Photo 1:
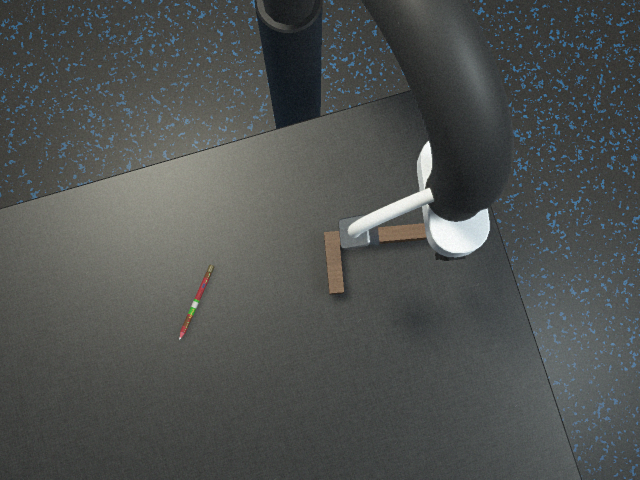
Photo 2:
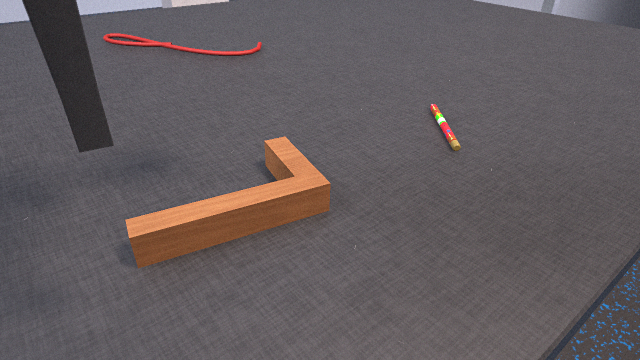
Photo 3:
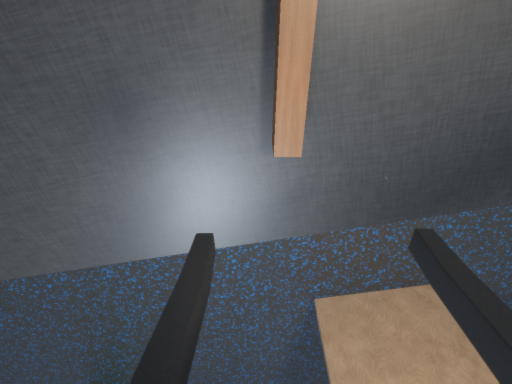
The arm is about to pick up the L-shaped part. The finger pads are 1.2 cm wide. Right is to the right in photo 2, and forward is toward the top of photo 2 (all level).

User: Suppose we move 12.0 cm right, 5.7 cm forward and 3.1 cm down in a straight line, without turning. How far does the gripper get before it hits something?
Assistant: All the way
